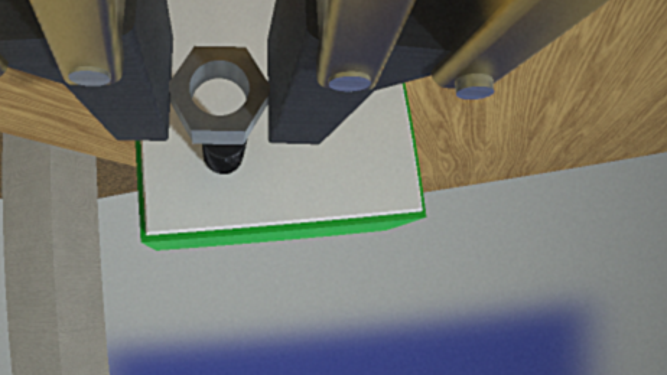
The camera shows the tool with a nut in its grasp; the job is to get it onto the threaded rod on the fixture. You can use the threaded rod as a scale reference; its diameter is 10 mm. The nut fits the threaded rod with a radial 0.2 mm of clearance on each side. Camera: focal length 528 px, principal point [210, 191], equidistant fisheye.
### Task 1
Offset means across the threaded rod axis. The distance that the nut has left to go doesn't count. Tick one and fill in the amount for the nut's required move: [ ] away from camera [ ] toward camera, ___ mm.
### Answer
Toward camera, 3 mm
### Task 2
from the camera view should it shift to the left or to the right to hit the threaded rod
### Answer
to the right
